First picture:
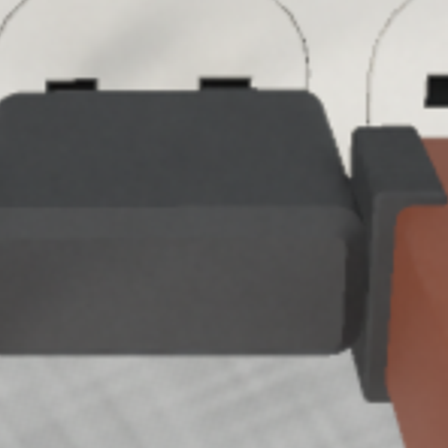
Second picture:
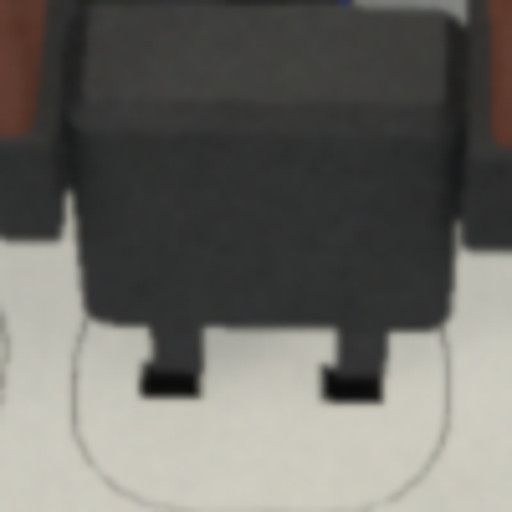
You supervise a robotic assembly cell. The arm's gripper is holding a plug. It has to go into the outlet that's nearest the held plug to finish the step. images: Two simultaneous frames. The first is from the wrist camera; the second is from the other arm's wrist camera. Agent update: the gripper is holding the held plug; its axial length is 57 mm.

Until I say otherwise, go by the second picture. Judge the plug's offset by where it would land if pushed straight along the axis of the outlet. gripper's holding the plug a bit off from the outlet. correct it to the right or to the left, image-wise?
to the left
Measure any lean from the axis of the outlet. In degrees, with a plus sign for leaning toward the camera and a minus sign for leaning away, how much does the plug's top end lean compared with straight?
-3°
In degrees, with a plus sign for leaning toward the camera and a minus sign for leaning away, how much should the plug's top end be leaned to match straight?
+3°
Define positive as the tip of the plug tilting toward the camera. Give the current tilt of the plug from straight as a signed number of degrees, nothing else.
3
